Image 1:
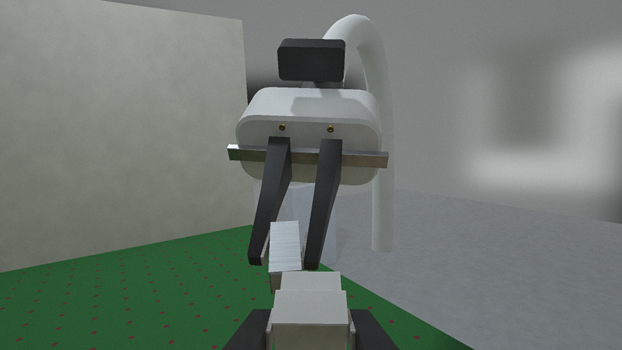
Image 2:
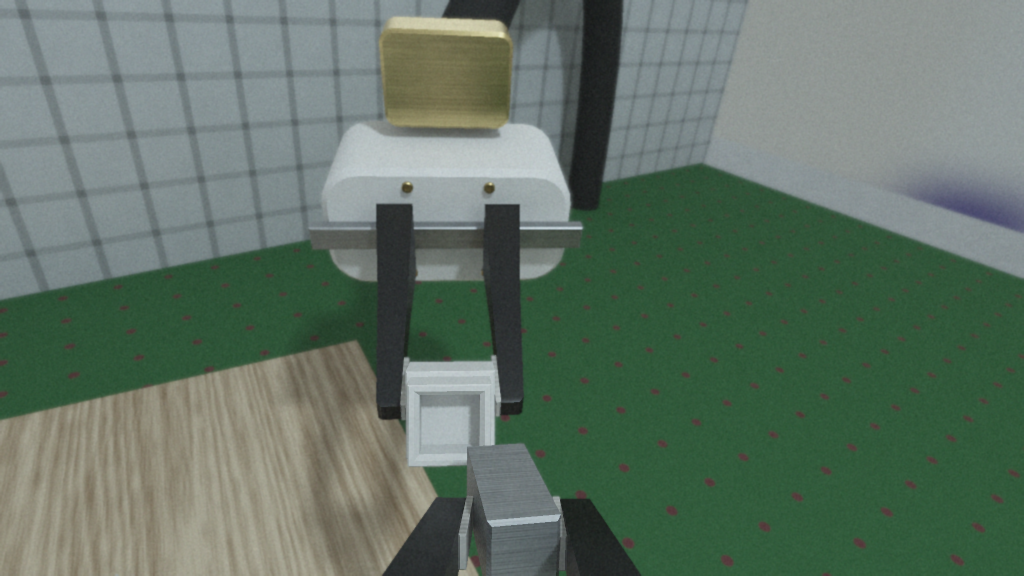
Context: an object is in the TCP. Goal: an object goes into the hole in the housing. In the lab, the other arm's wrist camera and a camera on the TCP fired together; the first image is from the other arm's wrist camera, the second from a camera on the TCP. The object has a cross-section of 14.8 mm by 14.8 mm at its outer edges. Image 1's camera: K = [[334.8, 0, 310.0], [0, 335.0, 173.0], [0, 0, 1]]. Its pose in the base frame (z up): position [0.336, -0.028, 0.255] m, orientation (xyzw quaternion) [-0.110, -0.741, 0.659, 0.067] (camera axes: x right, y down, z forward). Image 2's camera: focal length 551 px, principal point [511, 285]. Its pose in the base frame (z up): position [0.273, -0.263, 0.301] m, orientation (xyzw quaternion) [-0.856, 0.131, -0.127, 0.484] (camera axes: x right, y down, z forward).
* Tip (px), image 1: [286, 283]
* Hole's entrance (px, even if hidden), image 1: [311, 289]
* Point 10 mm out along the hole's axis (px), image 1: [312, 270]
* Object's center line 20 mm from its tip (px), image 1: [285, 252]
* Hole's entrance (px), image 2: [449, 425]
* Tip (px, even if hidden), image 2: [494, 470]
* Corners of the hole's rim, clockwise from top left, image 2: [419, 396], [480, 395], [479, 454], [419, 456]
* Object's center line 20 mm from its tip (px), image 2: [508, 510]
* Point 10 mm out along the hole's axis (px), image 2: [448, 438]
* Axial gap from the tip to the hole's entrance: 10 mm
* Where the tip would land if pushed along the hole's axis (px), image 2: [492, 456]
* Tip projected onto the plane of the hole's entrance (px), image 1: [284, 302]
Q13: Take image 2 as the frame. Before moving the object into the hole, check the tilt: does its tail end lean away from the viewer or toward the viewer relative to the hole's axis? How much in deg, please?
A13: Away, 3.3°
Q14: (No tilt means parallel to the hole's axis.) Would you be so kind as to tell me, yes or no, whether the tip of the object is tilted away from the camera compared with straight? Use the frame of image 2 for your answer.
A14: No
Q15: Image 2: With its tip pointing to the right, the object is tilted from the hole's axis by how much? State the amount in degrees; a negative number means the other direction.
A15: -5.5
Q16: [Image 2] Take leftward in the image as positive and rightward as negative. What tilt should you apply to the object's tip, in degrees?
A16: -5.5°
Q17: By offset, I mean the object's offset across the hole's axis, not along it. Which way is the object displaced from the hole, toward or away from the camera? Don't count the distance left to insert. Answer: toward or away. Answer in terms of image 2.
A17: away
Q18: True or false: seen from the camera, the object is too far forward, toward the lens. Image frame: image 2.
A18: False
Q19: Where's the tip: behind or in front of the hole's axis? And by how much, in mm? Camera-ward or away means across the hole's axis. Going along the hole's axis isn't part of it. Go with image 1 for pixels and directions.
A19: Behind, 10 mm
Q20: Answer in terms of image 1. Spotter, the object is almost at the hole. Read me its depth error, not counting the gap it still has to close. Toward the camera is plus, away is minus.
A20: -10 mm
